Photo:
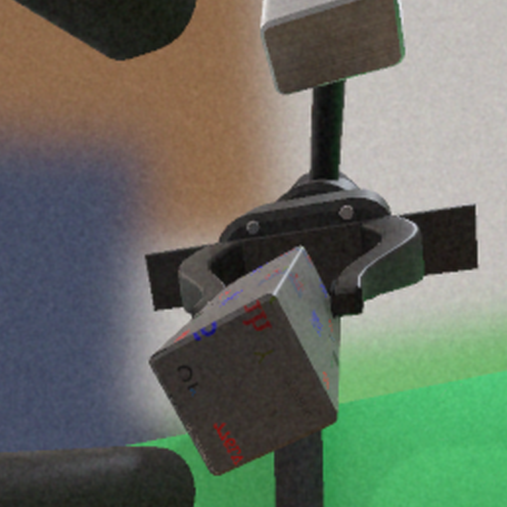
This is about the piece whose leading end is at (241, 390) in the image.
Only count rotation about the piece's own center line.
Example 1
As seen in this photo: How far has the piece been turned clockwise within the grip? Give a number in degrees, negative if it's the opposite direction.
-21
